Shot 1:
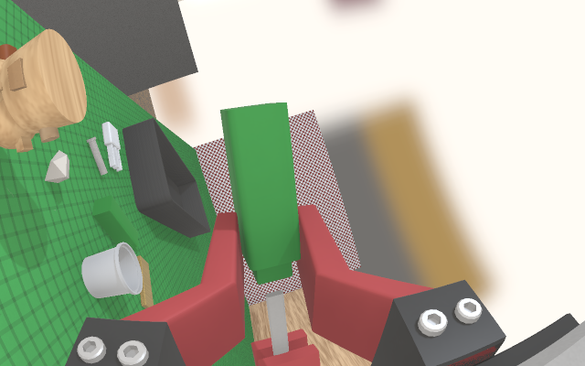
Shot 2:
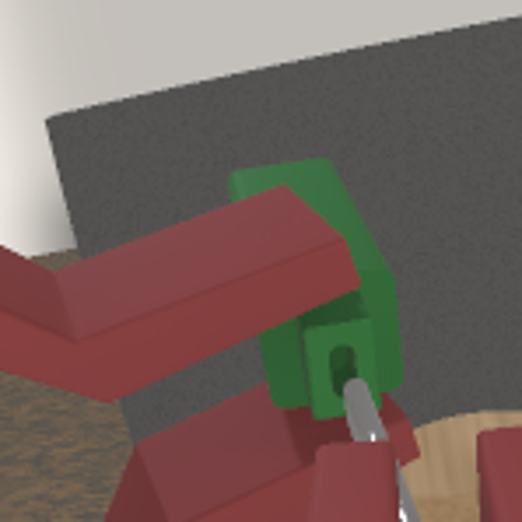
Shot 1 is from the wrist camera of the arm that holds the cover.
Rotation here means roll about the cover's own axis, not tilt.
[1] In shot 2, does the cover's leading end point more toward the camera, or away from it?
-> Toward
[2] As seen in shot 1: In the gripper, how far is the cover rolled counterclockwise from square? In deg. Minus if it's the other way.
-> 13
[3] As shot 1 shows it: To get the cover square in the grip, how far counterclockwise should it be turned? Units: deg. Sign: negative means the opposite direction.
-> -13
